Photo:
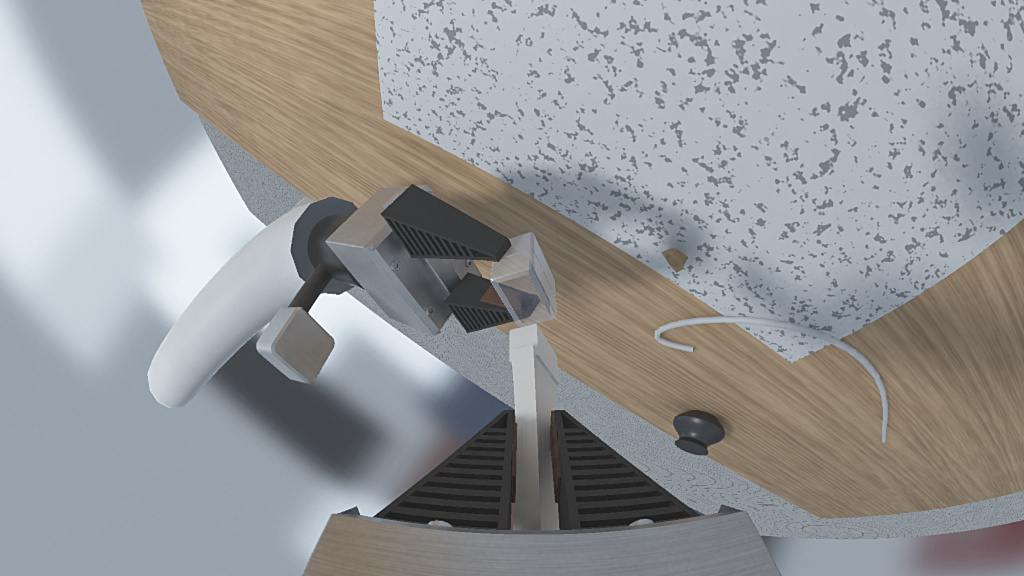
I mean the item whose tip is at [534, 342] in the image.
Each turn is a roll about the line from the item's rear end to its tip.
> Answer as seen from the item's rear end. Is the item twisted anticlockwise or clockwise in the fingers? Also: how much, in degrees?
21.7° anticlockwise
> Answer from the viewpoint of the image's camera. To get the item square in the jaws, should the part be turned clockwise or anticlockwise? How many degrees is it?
21.7° clockwise
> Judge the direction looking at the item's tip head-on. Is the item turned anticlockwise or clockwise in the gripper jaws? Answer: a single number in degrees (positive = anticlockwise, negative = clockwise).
-21.7
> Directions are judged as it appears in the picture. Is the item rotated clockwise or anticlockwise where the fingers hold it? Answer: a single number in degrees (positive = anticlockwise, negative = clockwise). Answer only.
21.7
